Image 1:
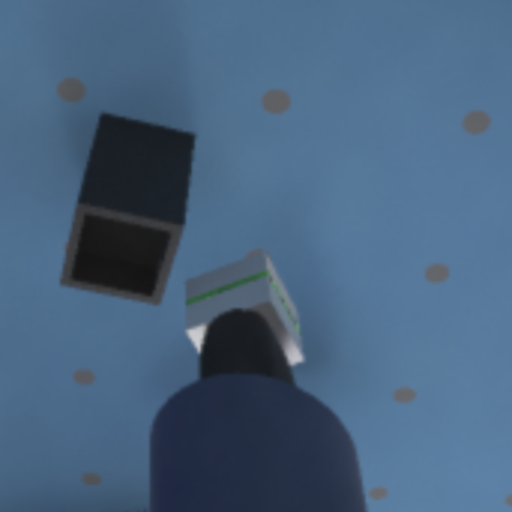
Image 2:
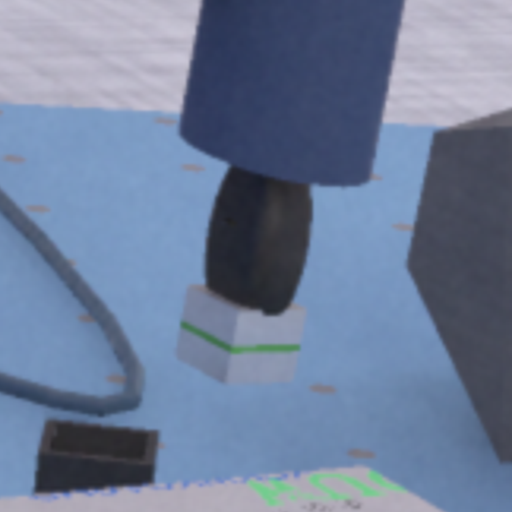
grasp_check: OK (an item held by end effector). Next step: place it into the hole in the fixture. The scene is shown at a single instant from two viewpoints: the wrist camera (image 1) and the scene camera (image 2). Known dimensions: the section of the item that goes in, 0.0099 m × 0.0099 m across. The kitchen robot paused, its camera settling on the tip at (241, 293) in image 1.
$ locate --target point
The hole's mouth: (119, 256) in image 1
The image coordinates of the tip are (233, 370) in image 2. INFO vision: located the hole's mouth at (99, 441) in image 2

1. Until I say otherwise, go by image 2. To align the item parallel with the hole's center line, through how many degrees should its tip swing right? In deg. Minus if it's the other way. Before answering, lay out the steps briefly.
Tip at (233, 370)
30 mm back along its center line: (280, 120)
If it were straight, that would be at (260, 120)
The difference has a component of 19.4 px right
At about 8.79 px/mm, that's 19.4 / 8.79 = 2.2 mm
Its tail end leans asin(2.2 / 30) = 4° that way, so its tip points left
So: 4
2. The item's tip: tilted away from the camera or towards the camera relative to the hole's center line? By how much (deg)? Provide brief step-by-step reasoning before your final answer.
If it were straight, the item would be seen about 73° from end-on
It's seen about 75° from end-on
Its tail end leans 75 - 73 = 2° away from the camera, so its tip points towards the camera
So: 2° towards
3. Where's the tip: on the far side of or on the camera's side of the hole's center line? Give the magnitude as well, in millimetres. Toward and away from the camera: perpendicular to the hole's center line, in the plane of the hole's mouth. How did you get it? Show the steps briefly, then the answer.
Image 2: tip at (233, 370), hole at (99, 441)
Image 1: tip at (241, 293), hole at (119, 256)
Let g be the gap along the axis, d the offset away from image 2's camera, and s the offset to the right in image 2
s ≈ 14.6 mm
In image 2 it looks 9.7 mm out along the axis: 0.95 g + 0.3 d = 9.7
In image 1 it looks 1.9 mm out along the axis: 0.63 g - 0.77 d + 0.03 s = 1.9
Solving: g = 8.6 mm, d = 5.1 mm
So: 5.1 mm to the far side
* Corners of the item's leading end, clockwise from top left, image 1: (187, 279), (263, 251), (293, 307), (221, 333)
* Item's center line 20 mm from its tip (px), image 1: (252, 419)
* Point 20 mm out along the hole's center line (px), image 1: (100, 370)
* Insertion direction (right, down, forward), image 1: [-0.05, -0.78, 0.63]
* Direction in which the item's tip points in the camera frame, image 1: [-0.13, -0.77, 0.62]
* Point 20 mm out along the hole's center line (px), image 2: (115, 275)
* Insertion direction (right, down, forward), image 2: [-0.08, 0.94, 0.34]
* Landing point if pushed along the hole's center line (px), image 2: (225, 441)
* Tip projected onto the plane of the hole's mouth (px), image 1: (243, 248)
